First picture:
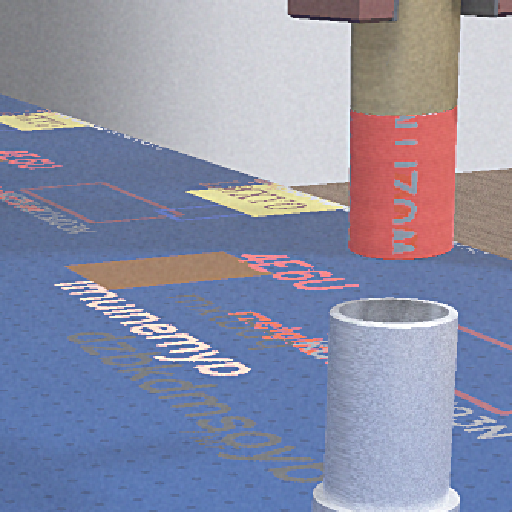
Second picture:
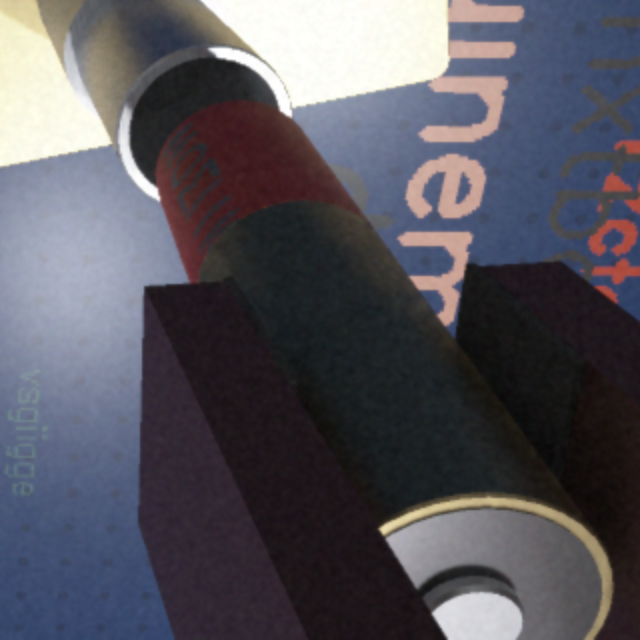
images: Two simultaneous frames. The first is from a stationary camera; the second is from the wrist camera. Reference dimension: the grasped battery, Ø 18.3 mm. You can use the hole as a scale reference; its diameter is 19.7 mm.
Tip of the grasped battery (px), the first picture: [400, 248]
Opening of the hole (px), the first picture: [393, 310]
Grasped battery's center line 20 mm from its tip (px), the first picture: [402, 138]
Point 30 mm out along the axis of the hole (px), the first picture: [400, 146]
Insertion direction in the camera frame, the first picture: [0.04, 0.95, 0.30]
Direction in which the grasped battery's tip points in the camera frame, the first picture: [0.07, 0.93, 0.35]
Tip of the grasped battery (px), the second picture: [232, 170]
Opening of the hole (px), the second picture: [204, 130]
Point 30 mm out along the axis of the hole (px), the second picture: [279, 233]
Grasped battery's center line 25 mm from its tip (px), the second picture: [290, 280]
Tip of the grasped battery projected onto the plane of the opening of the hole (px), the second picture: [207, 135]
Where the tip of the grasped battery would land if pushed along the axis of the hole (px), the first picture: [397, 311]
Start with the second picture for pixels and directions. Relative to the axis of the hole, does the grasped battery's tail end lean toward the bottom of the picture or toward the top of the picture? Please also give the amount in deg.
Down, 3°
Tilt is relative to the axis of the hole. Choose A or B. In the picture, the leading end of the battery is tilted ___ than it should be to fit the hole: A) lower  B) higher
B
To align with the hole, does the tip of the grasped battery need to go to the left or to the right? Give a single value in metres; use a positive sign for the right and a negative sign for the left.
0.000
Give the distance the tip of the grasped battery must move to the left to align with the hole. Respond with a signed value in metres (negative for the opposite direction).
0.000
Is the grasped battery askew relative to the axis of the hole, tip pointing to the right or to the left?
Right
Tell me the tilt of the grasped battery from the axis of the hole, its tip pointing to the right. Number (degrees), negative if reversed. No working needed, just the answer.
3
